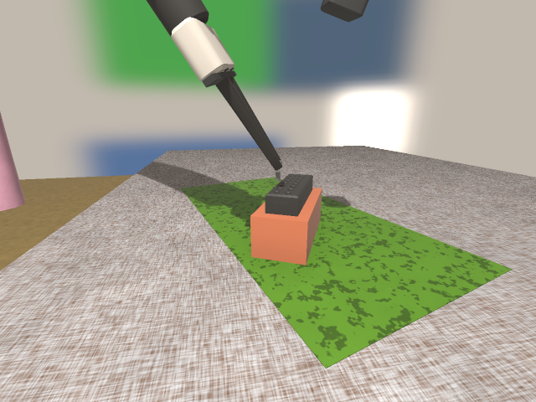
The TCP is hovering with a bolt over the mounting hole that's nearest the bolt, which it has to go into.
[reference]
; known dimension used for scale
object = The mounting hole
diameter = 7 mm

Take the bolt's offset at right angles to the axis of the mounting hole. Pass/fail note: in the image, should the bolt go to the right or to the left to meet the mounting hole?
To the right
